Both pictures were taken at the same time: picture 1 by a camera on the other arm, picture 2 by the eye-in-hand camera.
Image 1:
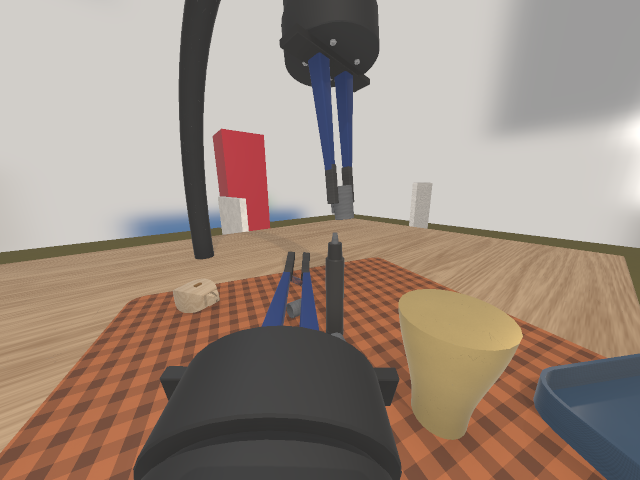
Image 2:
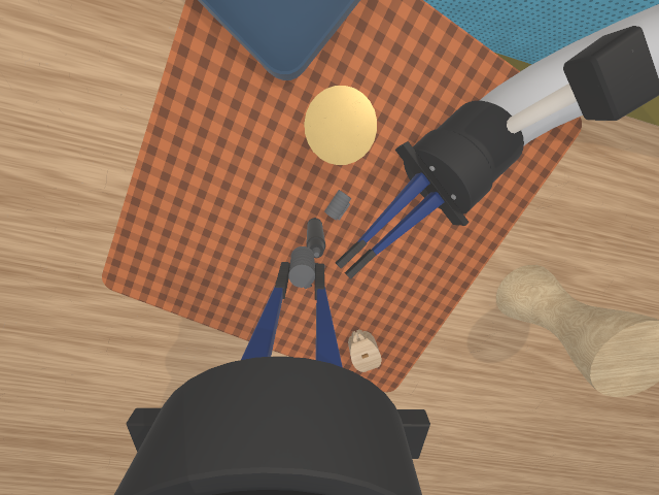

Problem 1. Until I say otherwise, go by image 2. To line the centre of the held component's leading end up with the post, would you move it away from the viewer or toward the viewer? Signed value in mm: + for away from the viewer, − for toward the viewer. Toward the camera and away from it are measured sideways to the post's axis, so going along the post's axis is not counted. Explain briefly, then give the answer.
Image 2: leading end at (302, 256), post at (316, 254)
Image 1: leading end at (344, 218), post at (335, 232)
Let g be the gap along the axis, d the offset away from image 2's camera, and s the offset to the right in image 2
s ≈ -11.5 mm
In image 2 it looks 0.6 mm out along the axis: 0.33 g + 0.94 d + 0.07 s = 0.6
In image 1 it looks 13.6 mm out along the axis: 0.98 g + 0.12 d - 0.17 s = 13.6
Solving: g = 12.2 mm, d = -2.8 mm
So: 2.8
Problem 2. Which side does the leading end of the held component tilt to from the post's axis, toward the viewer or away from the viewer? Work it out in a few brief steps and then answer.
If it were straight, the held component would be seen about 20° from end-on
It's seen about 27° from end-on
Its back end leans 27 - 20 = 7° away from the viewer, so its leading end points toward the viewer
So: Toward
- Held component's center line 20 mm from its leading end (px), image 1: (342, 197)
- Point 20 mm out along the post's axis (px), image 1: (335, 211)
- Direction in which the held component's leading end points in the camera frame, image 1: [0.11, 0.98, 0.17]
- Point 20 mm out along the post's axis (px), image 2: (317, 263)
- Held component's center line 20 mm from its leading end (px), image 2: (302, 268)
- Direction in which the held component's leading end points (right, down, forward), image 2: [-0.07, -0.42, 0.90]
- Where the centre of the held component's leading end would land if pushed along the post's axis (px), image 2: (303, 251)
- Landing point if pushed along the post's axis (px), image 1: (344, 231)
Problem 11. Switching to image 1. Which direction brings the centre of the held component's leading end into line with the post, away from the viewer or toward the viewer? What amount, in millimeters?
7.7 mm toward
